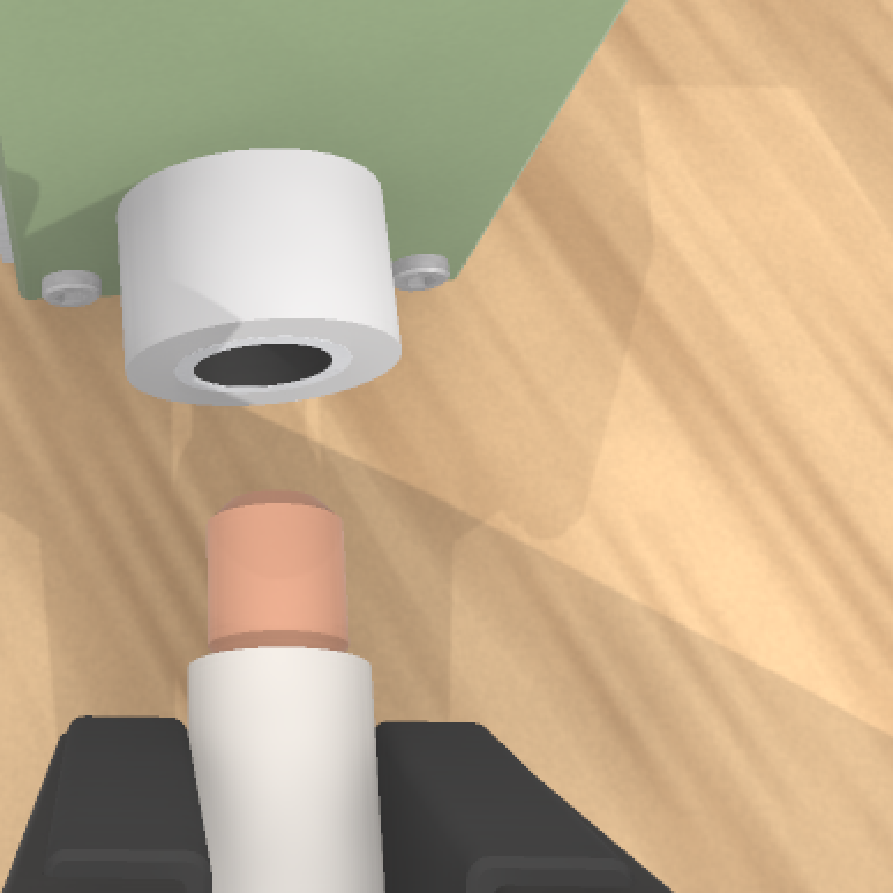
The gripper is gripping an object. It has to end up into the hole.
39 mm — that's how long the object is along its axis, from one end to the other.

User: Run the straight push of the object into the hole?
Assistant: Not yet. Swing the object's rear end 3° right and 7° farther from the camera, pivoting on its tip. Move the object 3.1 mm closer to the camera. Then guide it straight in.
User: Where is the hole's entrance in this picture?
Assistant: [262, 365]
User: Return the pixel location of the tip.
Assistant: [273, 505]
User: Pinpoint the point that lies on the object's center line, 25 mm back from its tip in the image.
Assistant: [283, 808]
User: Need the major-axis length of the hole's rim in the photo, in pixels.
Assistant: 139 px
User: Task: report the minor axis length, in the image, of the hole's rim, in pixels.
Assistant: 43 px
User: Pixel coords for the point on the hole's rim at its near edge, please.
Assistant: [260, 343]
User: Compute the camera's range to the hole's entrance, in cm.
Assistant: 12.3 cm
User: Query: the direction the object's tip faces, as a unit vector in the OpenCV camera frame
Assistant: [0.02, -0.90, 0.43]
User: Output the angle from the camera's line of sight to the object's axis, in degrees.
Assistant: 71°
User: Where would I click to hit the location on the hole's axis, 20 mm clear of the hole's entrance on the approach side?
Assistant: [283, 595]
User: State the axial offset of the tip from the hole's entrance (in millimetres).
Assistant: 11.7 mm
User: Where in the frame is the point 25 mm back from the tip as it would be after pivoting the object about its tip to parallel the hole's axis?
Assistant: [300, 810]
